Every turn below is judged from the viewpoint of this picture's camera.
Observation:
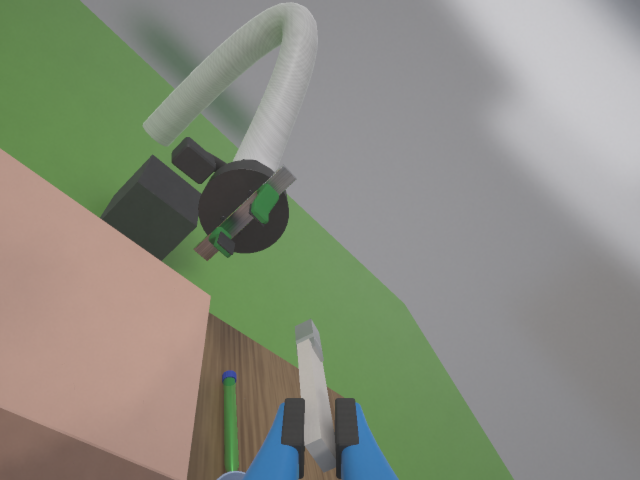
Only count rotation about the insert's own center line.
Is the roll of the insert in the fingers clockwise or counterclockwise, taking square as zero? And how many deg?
counterclockwise, 25.8 degrees
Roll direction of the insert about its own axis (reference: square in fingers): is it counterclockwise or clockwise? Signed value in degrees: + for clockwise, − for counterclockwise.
-25.8
